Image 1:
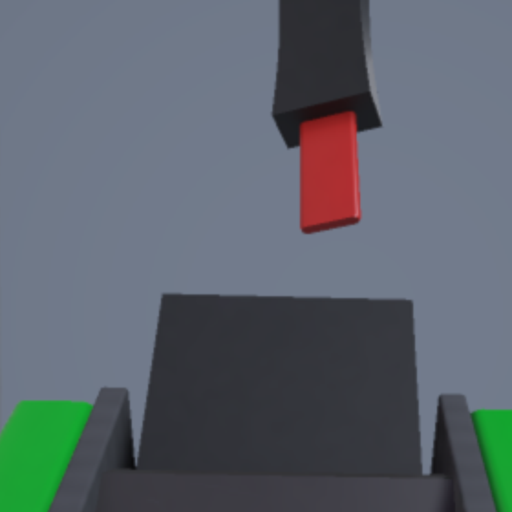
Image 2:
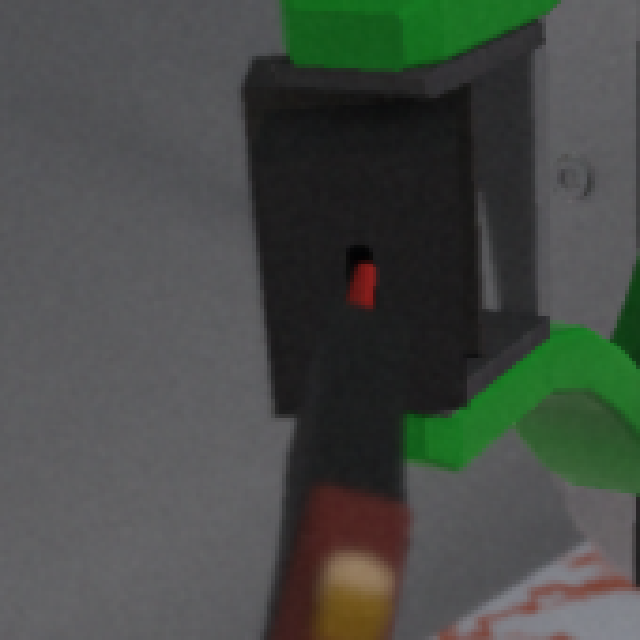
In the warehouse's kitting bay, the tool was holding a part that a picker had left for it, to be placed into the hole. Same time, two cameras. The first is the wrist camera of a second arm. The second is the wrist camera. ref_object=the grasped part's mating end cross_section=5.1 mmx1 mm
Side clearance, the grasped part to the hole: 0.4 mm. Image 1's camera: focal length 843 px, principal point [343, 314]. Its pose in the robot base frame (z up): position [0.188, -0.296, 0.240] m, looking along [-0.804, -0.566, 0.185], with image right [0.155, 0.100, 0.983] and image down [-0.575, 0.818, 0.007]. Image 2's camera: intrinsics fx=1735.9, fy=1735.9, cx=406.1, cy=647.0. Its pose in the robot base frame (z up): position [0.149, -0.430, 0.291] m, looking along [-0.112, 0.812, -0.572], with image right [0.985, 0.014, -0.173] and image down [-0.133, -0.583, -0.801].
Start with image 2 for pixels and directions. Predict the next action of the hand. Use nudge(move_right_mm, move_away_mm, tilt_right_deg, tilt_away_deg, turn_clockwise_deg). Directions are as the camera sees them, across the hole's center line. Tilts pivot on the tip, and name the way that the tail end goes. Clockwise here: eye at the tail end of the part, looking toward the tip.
nudge(0.2, 2.9, 0, -2, -19)
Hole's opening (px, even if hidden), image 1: [289, 346]
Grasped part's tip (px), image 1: [330, 225]
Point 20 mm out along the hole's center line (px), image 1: [297, 149]
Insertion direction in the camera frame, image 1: [0.00, 0.83, -0.56]
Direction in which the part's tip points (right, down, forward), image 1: [0.03, 0.83, -0.56]
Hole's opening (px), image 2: [361, 289]
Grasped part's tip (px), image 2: [356, 303]
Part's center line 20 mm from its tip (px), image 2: [341, 458]
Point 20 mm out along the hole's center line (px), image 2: [349, 411]
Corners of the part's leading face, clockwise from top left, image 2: [358, 259], [376, 264], [354, 346], [336, 342]
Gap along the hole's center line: 11 mm
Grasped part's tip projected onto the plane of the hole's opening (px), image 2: [362, 243]
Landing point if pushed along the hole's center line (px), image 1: [329, 345]
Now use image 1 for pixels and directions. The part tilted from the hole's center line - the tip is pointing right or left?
Right
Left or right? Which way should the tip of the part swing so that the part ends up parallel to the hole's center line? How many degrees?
Left, 2 degrees
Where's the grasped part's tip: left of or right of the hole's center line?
Right
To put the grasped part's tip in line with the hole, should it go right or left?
Left
